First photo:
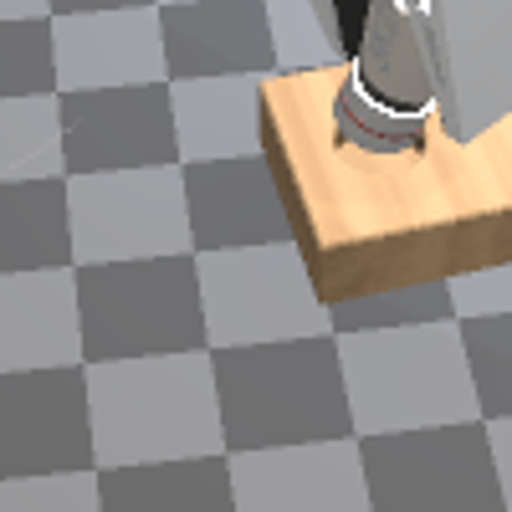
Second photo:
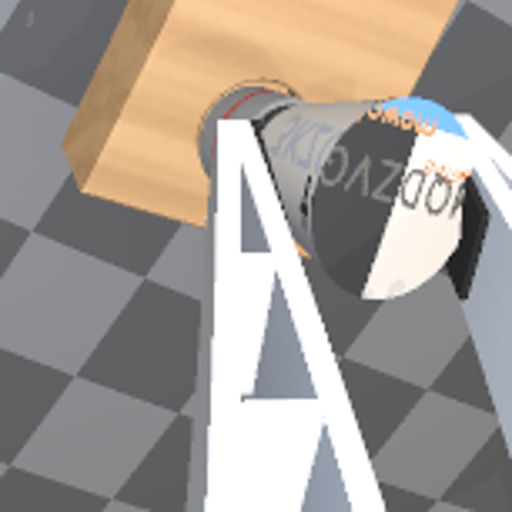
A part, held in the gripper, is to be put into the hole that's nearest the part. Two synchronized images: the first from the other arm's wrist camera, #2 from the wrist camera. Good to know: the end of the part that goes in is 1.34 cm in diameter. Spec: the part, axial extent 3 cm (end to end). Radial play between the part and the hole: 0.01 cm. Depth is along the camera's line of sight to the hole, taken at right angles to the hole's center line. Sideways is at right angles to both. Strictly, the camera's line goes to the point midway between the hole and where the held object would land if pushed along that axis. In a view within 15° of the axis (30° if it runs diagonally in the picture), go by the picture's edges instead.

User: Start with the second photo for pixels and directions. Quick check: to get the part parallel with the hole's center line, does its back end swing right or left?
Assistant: Left
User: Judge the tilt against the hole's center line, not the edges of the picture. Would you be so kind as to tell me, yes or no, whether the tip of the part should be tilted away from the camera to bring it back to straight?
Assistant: No
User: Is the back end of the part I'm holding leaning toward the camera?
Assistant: Yes.
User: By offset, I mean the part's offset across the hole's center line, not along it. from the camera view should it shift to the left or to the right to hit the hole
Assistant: to the right
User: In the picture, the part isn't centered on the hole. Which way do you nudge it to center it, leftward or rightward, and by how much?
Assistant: Rightward, 1.3 mm
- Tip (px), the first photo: (373,121)
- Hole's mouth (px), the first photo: (379,139)
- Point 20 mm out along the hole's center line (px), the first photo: (384,43)
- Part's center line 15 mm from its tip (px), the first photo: (410,55)
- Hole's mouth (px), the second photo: (253,133)
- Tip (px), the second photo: (245,139)
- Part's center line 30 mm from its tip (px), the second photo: (396,199)
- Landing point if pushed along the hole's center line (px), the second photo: (239,131)
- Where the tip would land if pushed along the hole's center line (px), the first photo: (373,130)
